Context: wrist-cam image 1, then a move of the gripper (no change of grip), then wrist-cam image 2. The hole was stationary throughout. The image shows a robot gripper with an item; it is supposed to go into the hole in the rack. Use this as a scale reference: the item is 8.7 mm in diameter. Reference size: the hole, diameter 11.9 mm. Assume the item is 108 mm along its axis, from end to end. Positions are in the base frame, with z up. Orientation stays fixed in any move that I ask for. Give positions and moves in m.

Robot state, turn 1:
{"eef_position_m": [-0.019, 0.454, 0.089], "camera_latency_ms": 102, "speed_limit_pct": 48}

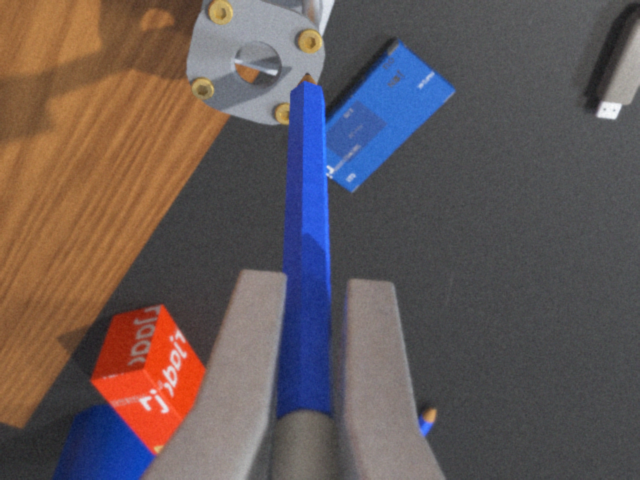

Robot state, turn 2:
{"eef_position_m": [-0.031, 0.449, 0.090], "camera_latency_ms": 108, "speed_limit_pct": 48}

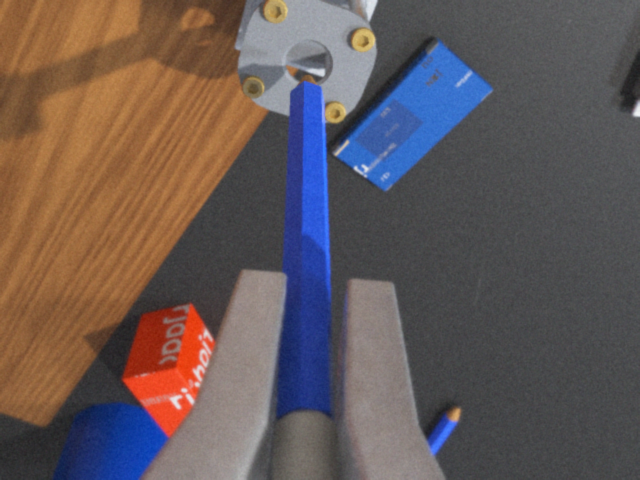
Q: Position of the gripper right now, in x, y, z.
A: [-0.031, 0.449, 0.090]
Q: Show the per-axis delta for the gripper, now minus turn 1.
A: [-0.012, -0.005, 0.001]
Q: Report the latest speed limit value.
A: 48%
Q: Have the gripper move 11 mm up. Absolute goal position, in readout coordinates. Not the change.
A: [-0.031, 0.449, 0.101]
